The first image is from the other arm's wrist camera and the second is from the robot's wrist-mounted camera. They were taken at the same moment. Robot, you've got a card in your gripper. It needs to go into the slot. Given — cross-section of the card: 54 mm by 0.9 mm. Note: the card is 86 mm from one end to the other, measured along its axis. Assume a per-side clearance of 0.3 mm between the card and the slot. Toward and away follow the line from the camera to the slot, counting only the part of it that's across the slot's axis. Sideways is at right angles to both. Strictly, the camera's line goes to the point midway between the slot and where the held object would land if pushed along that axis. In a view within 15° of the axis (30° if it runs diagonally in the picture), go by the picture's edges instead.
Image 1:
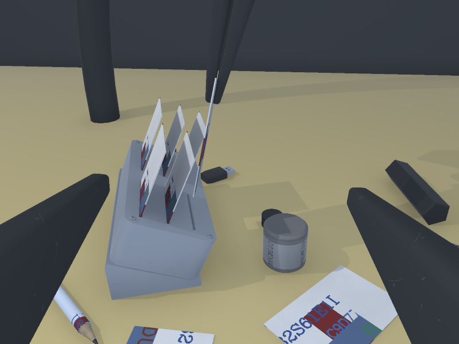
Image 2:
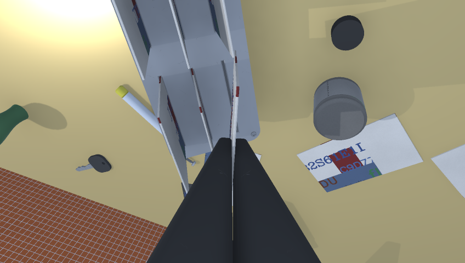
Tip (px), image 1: (196, 187)
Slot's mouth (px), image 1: (190, 209)
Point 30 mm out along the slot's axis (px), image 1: (204, 177)
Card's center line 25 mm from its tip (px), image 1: (202, 157)
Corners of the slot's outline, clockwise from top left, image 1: (186, 192), (188, 193), (195, 229), (193, 228)
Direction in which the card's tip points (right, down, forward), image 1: [-0.20, 0.95, 0.22]
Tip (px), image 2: (232, 95)
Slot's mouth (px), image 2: (230, 99)
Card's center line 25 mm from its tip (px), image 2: (232, 108)
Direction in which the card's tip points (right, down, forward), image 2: [0.00, -0.39, 0.92]
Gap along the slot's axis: 15.0 mm
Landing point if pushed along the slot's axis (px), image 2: (228, 86)
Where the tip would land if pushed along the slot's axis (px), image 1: (189, 203)

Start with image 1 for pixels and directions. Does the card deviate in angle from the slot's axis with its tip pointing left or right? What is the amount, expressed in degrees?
12° right

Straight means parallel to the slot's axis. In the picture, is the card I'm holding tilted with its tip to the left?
No

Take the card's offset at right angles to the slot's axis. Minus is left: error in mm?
-2.9 mm

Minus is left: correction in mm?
2.9 mm

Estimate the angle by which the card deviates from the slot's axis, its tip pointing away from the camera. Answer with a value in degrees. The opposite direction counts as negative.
-8

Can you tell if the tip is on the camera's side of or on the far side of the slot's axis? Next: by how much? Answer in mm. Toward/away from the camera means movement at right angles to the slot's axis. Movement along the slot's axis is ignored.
9.6 mm to the far side

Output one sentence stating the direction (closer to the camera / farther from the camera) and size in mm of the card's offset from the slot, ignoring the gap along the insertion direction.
The card is 9.6 mm farther from the camera.

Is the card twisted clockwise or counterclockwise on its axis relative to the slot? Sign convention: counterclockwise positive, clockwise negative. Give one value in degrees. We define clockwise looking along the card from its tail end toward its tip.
-15
